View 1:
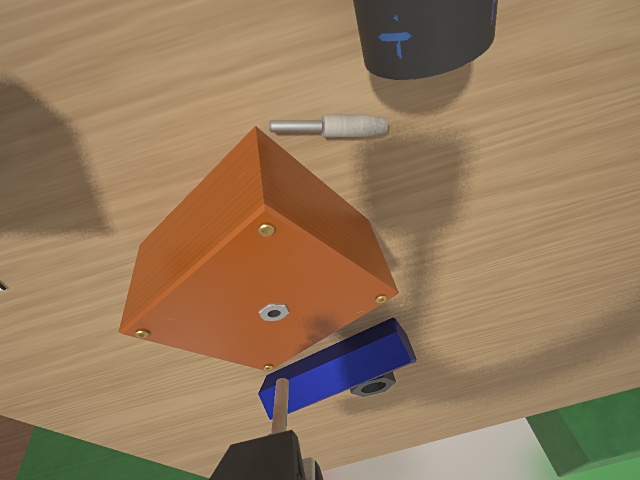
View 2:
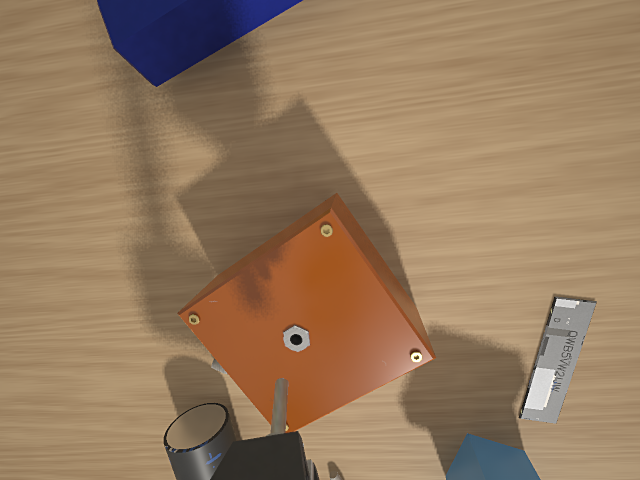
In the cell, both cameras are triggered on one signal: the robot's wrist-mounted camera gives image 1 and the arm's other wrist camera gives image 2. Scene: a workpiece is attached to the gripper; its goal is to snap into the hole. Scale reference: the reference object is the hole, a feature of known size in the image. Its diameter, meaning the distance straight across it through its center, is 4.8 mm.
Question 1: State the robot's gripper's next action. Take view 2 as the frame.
Tilt the workpiece's tail end 11° left and 14° closer to the camera, pivoting on its leading end. Shift the workpiece 1 mm right. Then slide it straight in.
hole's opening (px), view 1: x=274, y=313
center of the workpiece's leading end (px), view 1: x=282, y=380
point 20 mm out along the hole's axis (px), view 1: x=279, y=368
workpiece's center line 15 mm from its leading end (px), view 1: x=279, y=428
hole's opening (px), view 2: x=296, y=339
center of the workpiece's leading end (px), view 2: x=282, y=380
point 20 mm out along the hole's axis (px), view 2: x=286, y=373
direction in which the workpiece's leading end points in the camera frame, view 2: [-0.03, -0.52, 0.86]
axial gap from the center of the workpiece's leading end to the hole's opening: 24 mm
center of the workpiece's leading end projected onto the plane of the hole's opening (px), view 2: x=295, y=339
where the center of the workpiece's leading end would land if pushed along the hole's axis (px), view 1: x=275, y=313
